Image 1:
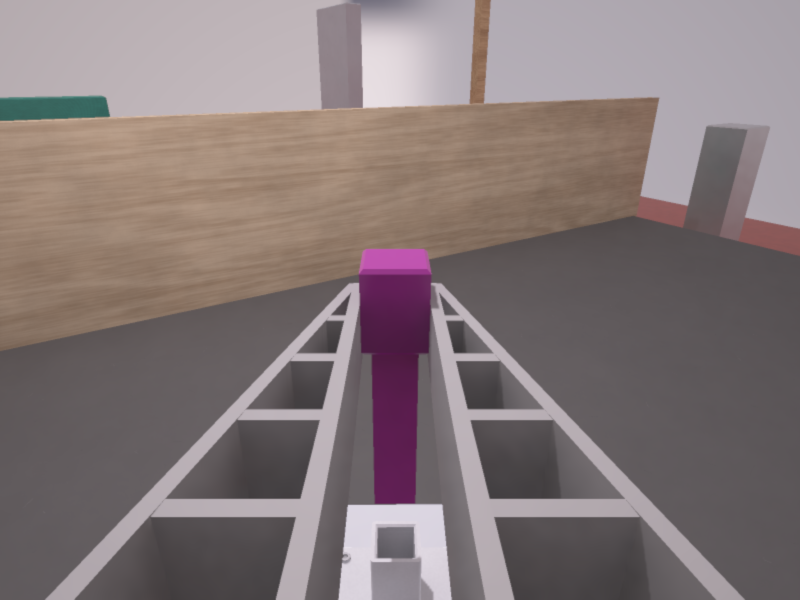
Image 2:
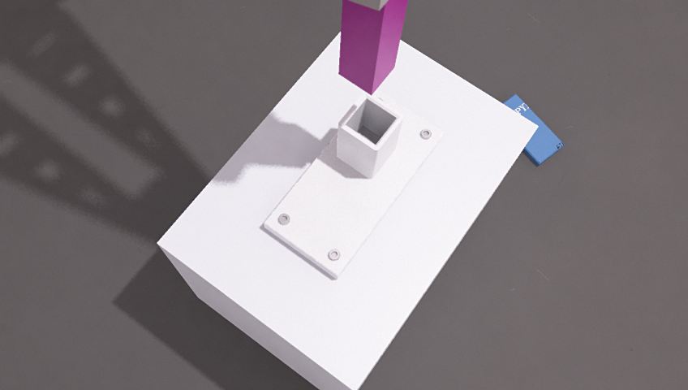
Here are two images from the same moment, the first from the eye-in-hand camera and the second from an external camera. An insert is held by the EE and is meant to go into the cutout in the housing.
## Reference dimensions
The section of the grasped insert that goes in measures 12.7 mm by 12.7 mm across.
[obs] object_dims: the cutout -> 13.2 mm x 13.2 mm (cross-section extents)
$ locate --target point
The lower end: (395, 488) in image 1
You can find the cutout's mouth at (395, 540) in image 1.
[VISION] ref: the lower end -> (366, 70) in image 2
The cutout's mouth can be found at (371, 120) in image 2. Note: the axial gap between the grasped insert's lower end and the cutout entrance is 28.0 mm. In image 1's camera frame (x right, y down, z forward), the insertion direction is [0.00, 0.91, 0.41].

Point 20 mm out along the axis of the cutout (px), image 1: (395, 497)
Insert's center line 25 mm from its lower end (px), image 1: (395, 425)
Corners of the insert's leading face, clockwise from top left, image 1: (375, 474), (414, 474), (415, 503), (374, 503)
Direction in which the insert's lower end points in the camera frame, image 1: [0.00, 0.91, 0.41]
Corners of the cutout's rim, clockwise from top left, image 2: (366, 97), (397, 116), (375, 144), (344, 123)
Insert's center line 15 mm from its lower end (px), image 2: (370, 43)
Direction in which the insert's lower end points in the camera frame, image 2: [-0.04, 0.36, 0.93]
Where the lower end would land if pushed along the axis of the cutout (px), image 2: (361, 112)
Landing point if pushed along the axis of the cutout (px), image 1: (395, 551)
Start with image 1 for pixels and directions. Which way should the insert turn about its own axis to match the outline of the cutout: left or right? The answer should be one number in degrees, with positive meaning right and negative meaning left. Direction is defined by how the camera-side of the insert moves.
0
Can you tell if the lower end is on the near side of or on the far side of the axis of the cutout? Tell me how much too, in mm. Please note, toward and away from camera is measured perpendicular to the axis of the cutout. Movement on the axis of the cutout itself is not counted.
4.5 mm to the near side
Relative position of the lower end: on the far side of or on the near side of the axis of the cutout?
Near side
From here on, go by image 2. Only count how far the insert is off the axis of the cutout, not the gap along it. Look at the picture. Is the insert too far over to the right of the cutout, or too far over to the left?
left
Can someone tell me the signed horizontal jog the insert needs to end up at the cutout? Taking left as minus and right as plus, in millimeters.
+3.8 mm
